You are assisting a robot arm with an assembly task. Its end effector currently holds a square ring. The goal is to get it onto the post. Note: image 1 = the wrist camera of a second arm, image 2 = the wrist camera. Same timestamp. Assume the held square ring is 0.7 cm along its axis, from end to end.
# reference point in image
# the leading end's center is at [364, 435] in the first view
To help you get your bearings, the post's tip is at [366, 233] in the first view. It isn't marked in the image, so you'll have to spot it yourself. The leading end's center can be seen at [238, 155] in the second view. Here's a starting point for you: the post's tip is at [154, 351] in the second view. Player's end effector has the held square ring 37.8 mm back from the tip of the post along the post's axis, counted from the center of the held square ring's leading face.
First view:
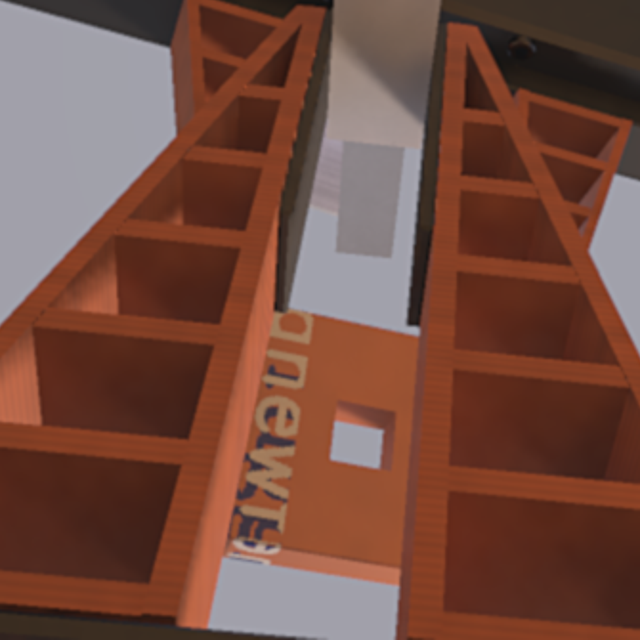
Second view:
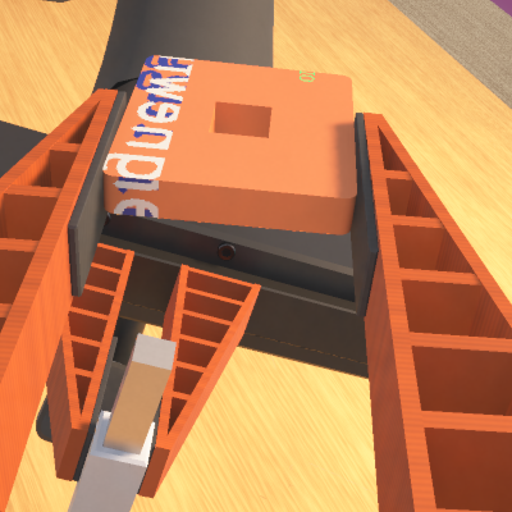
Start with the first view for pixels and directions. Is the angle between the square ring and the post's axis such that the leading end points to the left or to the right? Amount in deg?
Right, 14°

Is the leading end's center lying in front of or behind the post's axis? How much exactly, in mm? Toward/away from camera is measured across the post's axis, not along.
In front, 4.9 mm

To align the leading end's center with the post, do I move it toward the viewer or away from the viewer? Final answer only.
Away

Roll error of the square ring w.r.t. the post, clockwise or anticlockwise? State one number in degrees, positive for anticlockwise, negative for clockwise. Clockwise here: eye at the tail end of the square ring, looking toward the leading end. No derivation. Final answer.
-1

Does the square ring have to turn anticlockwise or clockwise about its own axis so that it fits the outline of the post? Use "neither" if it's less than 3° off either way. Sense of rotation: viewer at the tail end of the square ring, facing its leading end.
neither

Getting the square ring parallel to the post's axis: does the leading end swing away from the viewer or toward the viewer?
Away

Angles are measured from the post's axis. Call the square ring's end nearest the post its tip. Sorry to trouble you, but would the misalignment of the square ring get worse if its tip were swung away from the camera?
No

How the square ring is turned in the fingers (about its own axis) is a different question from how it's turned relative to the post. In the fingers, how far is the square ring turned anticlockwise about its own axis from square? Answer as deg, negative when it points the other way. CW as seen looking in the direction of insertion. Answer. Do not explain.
-1

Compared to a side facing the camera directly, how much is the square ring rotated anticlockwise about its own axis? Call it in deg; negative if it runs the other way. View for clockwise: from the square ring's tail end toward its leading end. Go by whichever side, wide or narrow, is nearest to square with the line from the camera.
-28
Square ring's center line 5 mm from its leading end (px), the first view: [354, 449]
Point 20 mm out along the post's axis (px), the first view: [357, 329]
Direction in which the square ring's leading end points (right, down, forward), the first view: [0.35, -0.61, -0.71]
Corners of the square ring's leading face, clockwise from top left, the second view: [147, 88], [346, 109], [351, 237], [101, 214]
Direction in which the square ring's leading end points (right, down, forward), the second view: [-0.11, 0.84, 0.53]
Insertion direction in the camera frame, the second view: [-0.34, 0.84, 0.42]
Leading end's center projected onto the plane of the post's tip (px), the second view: [172, 335]
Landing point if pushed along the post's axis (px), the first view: [383, 267]

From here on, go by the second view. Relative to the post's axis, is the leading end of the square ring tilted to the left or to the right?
Right
